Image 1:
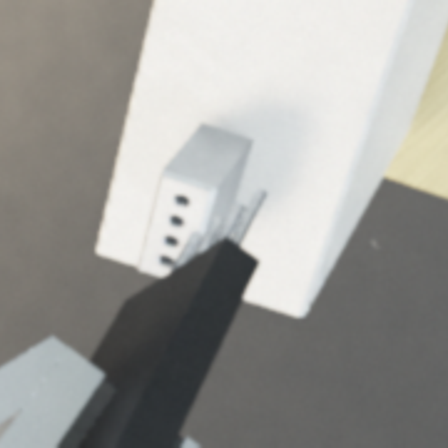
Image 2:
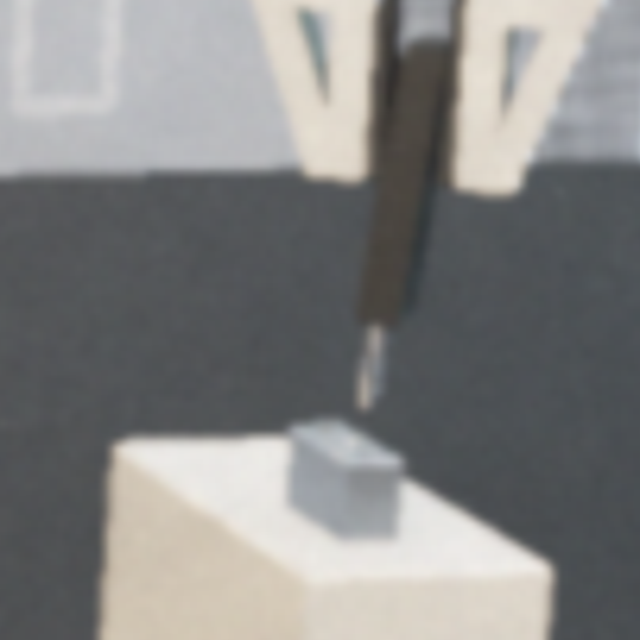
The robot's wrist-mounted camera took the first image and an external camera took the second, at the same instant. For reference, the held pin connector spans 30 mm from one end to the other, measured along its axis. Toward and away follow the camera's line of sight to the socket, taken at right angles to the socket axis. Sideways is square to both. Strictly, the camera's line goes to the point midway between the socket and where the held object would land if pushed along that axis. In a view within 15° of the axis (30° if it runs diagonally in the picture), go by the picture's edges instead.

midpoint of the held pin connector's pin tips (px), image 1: [228, 214]
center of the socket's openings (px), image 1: [173, 231]
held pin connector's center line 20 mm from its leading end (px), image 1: [112, 430]
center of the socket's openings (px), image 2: [346, 441]
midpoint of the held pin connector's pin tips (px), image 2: [369, 399]
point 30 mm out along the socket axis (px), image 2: [372, 69]
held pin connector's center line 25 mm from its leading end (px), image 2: [423, 97]
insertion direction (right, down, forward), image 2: [-0.06, 0.98, 0.21]
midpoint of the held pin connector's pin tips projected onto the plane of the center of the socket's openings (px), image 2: [368, 422]
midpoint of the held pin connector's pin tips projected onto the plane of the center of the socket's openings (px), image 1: [240, 198]

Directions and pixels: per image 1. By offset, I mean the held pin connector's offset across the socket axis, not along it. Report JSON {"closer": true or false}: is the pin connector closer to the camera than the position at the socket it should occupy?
{"closer": true}

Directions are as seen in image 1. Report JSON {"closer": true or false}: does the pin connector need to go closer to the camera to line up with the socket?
{"closer": false}

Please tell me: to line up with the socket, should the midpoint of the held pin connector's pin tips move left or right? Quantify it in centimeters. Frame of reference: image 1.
left, 0.28 cm

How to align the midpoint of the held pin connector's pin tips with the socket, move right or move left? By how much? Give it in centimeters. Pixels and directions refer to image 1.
left, 0.28 cm

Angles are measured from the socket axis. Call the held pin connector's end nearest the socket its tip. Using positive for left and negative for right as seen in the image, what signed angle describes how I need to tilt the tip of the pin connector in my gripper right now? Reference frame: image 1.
-6°

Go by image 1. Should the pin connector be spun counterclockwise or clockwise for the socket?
Counterclockwise

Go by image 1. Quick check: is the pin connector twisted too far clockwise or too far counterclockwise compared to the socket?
clockwise

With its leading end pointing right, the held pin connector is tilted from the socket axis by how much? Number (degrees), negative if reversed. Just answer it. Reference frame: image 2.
-6
